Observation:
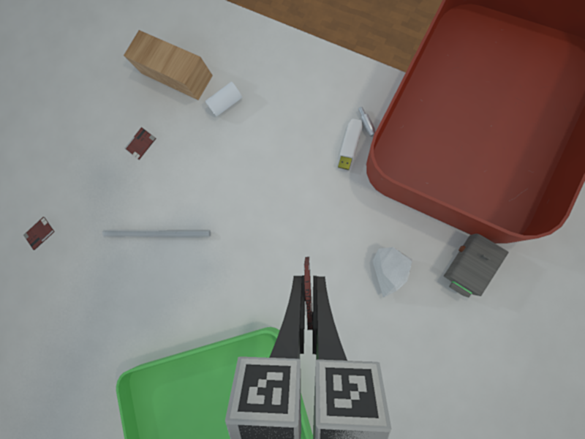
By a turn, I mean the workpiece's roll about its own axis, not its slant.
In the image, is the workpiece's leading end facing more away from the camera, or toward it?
away
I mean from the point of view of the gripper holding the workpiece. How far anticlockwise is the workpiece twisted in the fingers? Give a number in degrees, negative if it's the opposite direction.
4
